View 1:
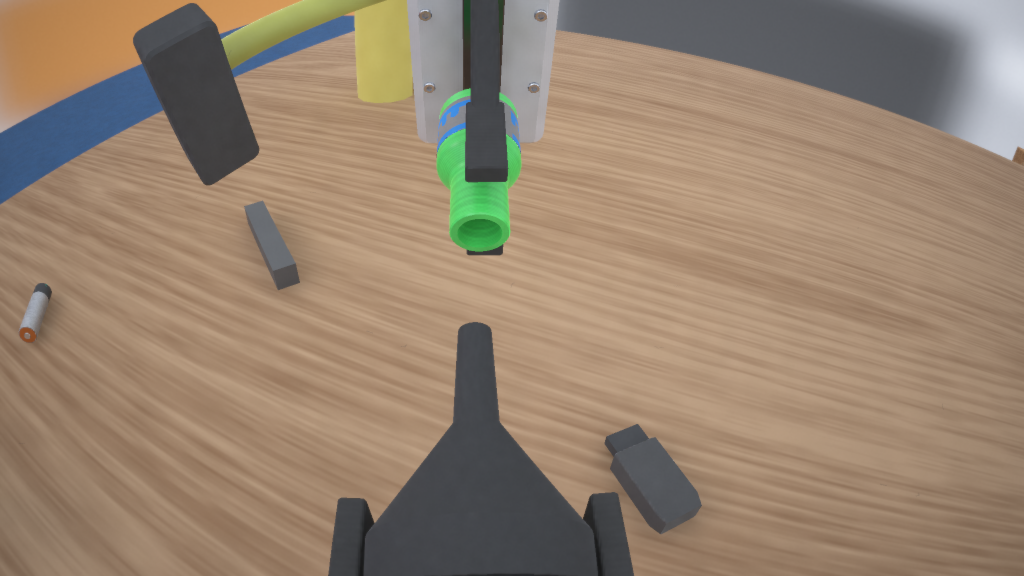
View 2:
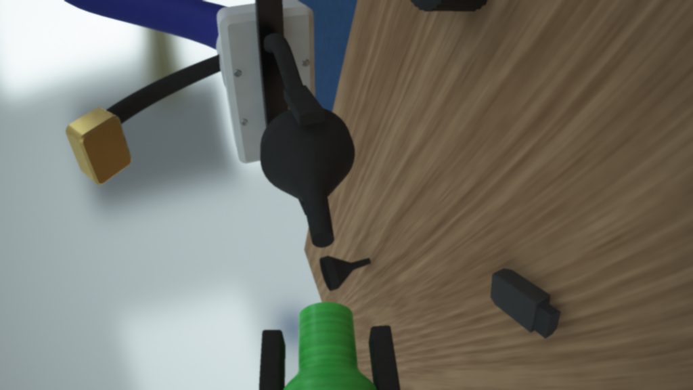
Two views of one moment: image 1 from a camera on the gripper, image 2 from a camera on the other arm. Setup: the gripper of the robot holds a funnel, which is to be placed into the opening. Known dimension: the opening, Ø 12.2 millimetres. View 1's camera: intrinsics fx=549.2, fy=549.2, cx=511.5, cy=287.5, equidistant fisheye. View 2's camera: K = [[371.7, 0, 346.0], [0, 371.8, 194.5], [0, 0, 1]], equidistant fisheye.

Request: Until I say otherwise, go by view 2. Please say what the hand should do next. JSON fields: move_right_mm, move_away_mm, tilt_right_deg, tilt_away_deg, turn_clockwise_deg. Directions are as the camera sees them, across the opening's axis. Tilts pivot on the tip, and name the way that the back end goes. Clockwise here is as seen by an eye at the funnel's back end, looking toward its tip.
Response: {"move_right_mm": 0.0, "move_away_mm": 1.7, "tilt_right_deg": 7, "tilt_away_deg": 0, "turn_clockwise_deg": 0}
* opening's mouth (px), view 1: (479, 233)
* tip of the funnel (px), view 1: (474, 332)
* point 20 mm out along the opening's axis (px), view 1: (481, 295)
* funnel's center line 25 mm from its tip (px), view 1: (476, 426)
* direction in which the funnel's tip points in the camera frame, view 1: [-0.05, -0.76, 0.64]
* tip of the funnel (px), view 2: (323, 240)
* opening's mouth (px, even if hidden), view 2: (325, 315)
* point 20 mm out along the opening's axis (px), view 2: (323, 265)
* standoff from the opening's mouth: 30.3 mm
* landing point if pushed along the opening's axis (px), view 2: (325, 313)
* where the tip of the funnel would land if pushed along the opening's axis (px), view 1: (473, 233)
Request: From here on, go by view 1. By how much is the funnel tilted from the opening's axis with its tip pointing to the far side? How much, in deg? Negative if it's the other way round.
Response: 7
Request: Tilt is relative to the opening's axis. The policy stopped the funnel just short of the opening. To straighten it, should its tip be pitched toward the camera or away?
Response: Its tip should be pitched toward the camera.
